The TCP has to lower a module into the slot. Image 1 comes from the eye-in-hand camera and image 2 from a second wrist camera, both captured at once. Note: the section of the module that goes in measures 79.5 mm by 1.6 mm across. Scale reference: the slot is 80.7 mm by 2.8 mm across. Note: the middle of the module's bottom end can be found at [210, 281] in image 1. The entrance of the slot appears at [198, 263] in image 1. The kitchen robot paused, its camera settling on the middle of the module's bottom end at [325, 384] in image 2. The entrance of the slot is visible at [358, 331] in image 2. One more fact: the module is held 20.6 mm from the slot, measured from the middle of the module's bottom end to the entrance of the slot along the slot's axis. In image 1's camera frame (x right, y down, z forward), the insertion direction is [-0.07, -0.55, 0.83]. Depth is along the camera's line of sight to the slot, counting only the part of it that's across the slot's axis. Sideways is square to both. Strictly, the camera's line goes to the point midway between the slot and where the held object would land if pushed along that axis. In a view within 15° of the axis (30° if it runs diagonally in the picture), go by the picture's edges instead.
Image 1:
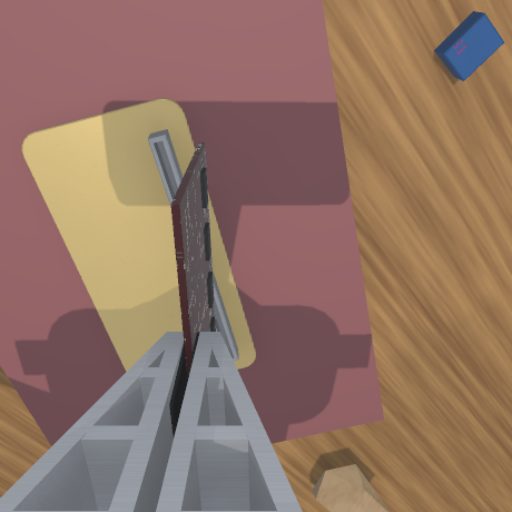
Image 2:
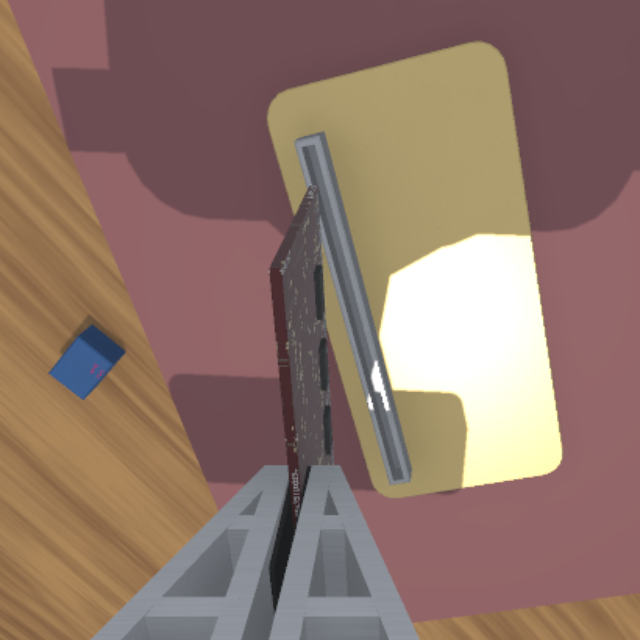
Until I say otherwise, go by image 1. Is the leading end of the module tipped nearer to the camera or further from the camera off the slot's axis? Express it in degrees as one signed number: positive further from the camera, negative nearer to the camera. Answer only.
1
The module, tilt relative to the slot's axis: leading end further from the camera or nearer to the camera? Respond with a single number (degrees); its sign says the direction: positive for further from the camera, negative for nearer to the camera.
1
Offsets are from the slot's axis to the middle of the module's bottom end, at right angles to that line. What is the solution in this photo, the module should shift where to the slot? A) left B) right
A
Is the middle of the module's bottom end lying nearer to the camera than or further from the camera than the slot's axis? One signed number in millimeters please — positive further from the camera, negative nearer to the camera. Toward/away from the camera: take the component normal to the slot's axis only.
-5
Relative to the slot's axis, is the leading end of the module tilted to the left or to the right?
Right
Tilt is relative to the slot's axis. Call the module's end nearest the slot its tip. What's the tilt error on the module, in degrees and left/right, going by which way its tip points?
4° right
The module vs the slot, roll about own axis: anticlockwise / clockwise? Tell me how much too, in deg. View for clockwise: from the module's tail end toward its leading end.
Clockwise, 13°
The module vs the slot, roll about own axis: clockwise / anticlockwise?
Clockwise
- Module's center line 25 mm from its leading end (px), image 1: [201, 325]
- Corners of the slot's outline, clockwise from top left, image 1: [154, 145], [163, 143], [233, 357], [226, 358]
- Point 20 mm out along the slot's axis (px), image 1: [196, 293]
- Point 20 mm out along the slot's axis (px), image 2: [346, 365]
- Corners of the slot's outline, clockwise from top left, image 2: [302, 150], [315, 147], [403, 476], [392, 478]
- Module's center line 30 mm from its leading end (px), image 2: [310, 459]
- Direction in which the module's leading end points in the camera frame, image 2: [0.00, -0.53, 0.85]
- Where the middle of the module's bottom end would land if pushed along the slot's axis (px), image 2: [339, 348]
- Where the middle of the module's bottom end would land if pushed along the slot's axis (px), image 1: [211, 251]
